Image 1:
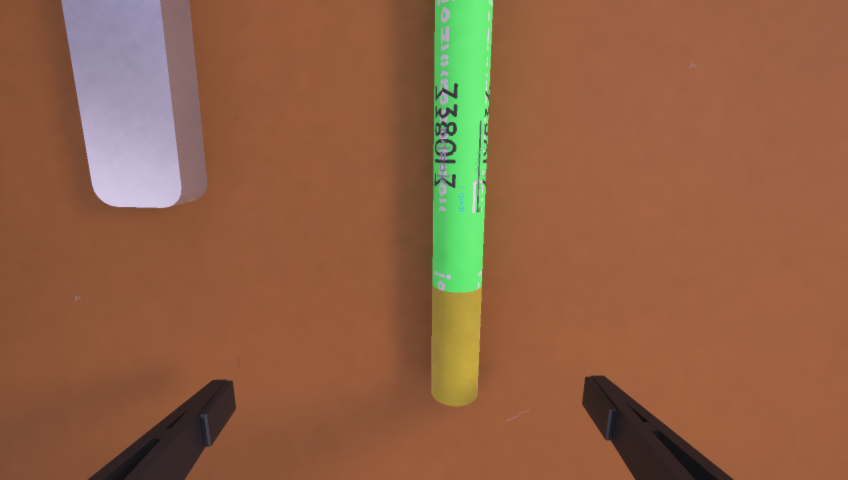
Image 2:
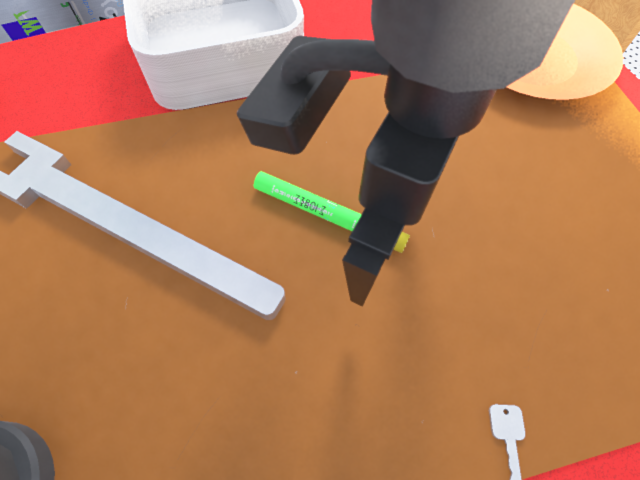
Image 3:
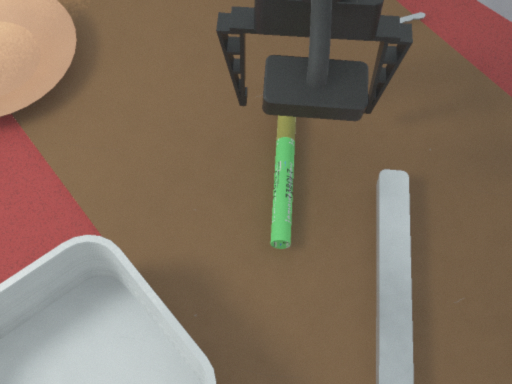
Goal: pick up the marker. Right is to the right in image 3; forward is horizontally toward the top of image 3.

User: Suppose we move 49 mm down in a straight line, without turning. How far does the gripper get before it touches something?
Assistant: About 28 mm
